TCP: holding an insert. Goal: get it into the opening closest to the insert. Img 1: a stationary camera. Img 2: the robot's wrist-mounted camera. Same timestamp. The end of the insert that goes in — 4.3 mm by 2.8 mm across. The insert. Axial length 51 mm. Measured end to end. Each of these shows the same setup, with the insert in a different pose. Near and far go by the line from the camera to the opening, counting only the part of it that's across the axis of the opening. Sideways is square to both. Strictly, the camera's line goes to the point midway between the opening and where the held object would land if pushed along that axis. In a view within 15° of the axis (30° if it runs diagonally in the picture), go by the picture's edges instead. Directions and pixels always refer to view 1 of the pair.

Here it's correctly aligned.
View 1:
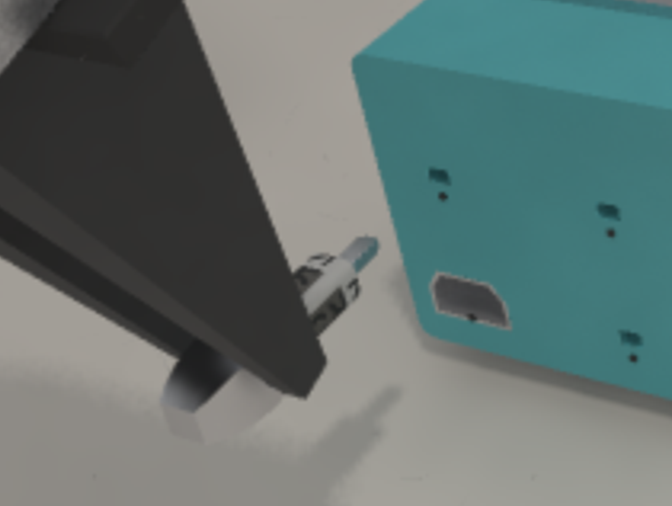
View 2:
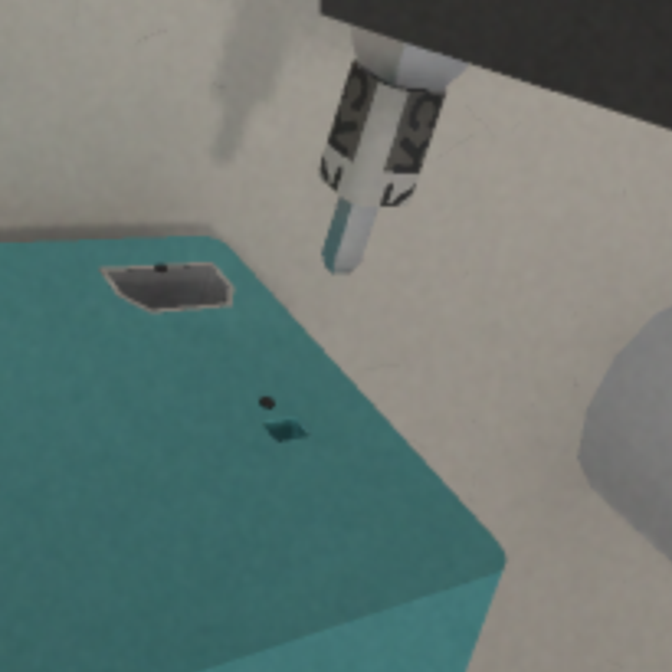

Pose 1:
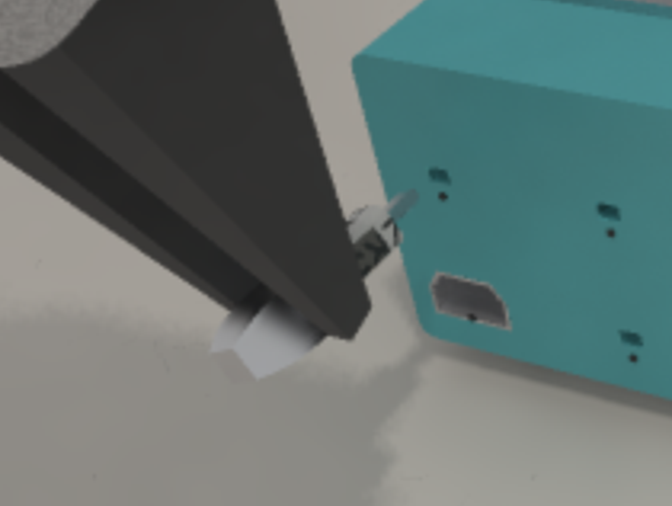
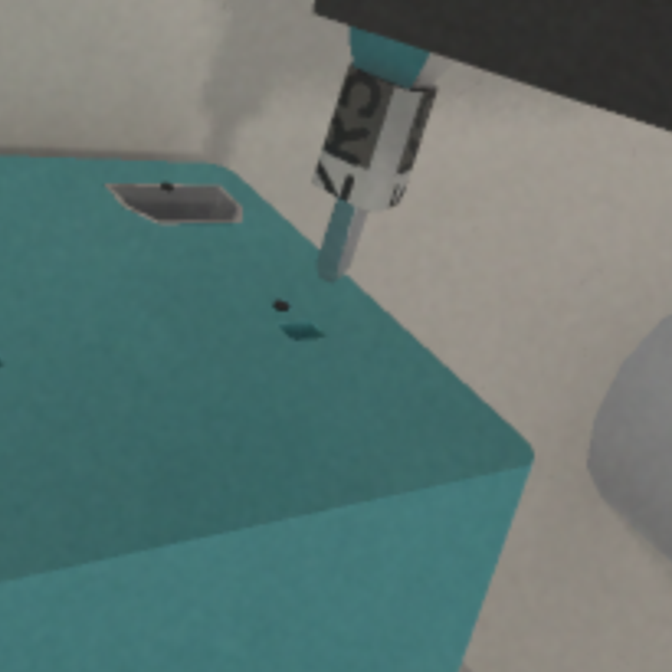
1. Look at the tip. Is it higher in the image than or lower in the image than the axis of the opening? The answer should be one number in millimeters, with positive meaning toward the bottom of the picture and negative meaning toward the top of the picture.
-1

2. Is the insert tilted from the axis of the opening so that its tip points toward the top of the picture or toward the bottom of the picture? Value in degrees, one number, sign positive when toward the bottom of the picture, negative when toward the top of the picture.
0

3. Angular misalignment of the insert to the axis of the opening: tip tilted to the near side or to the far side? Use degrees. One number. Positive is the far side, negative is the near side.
-2

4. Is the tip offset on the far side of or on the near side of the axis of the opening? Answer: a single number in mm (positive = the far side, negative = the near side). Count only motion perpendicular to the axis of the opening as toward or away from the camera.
0
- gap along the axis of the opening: 7 mm

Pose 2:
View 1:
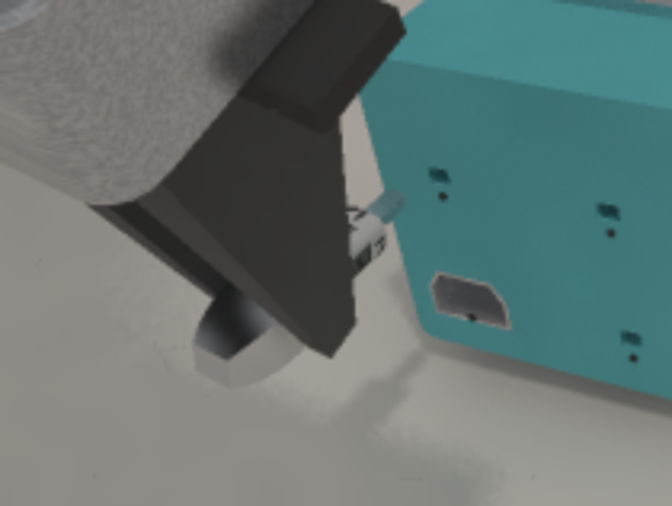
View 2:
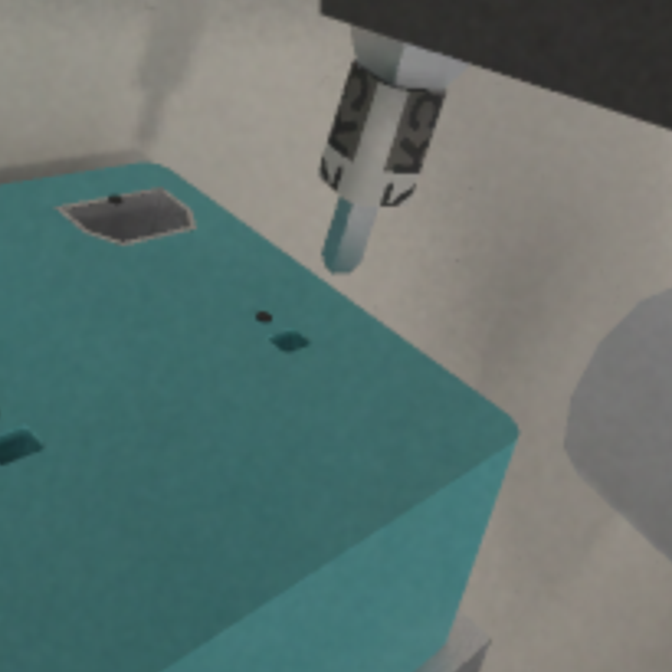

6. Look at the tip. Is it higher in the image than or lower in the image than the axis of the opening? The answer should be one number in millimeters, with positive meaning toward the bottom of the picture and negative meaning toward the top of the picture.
-3

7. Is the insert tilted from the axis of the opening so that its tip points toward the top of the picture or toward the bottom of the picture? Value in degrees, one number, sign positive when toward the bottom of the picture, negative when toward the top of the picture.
1

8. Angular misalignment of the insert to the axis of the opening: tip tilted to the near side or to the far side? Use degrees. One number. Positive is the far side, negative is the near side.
-1

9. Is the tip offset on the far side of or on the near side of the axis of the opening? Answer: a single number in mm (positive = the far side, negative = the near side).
-2
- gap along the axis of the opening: 12 mm

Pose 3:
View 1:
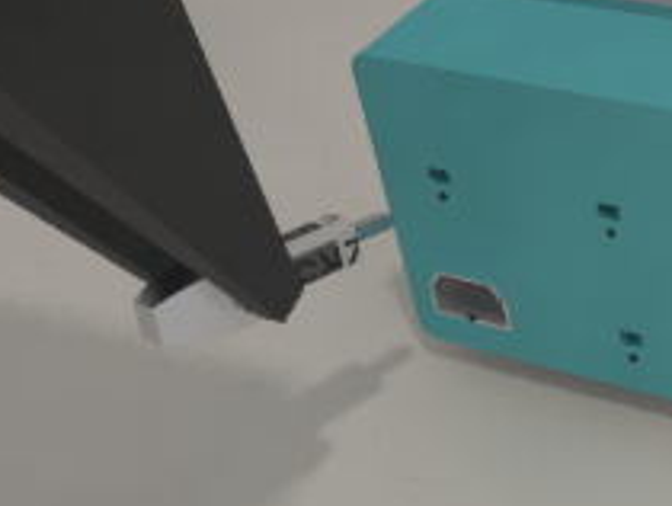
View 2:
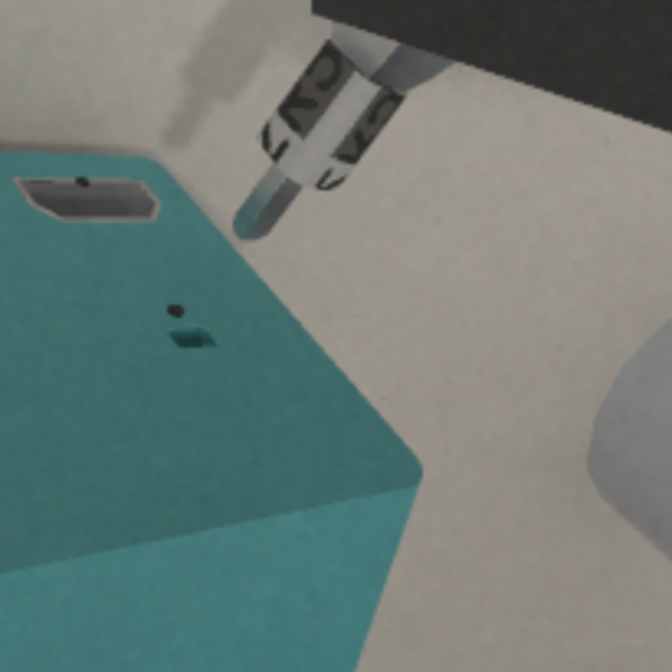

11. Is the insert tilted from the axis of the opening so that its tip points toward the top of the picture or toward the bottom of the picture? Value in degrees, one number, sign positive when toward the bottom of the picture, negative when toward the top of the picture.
18

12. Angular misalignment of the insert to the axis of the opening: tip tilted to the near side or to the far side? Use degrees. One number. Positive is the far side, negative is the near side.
-5

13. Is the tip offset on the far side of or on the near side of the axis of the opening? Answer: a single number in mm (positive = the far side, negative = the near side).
8
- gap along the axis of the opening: 10 mm
